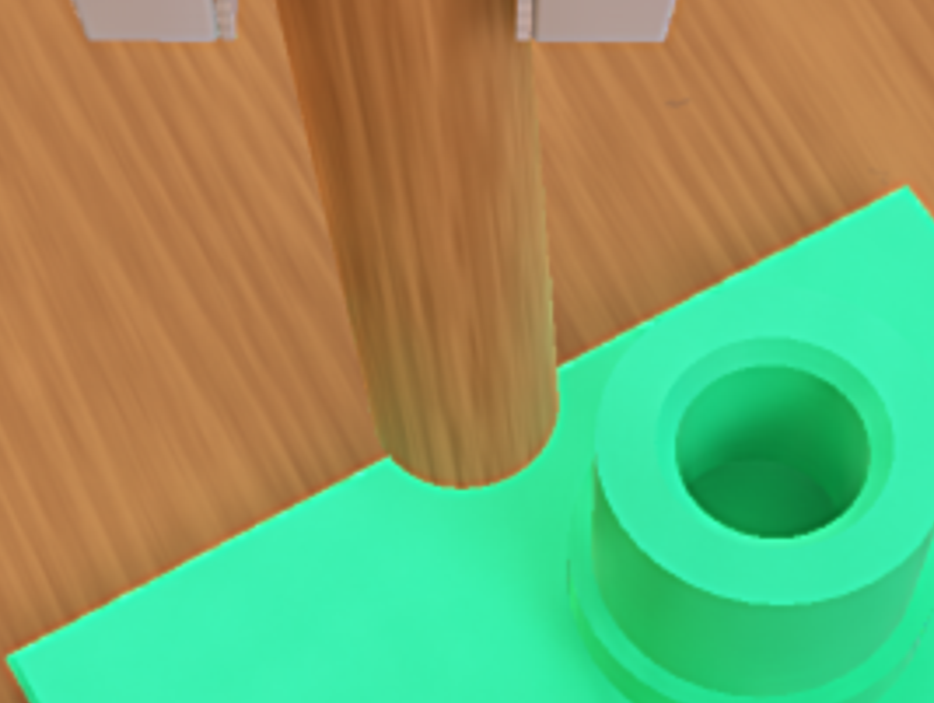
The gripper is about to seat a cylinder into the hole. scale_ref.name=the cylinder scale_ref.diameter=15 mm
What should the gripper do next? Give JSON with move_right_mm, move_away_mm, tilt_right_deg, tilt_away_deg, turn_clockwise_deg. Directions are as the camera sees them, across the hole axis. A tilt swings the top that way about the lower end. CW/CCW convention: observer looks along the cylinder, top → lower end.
{"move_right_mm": 24.8, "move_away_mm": -0.3, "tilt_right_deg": 2, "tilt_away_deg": 0, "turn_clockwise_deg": 0}

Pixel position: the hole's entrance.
(774, 441)

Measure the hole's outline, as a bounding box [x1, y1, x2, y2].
[676, 355, 873, 529]

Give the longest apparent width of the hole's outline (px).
198

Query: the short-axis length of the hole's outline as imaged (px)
174

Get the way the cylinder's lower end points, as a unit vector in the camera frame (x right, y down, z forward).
[0.06, 0.36, 0.93]

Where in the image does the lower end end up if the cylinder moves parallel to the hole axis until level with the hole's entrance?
(466, 422)
